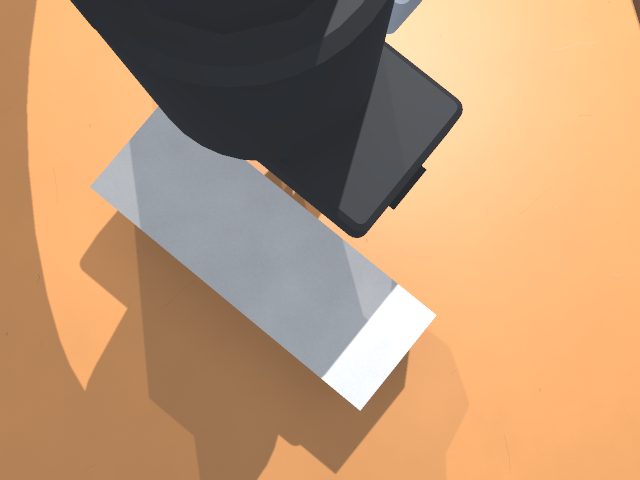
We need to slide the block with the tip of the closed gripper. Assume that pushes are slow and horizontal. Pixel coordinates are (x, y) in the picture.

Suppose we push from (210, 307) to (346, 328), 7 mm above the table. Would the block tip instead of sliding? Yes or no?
No
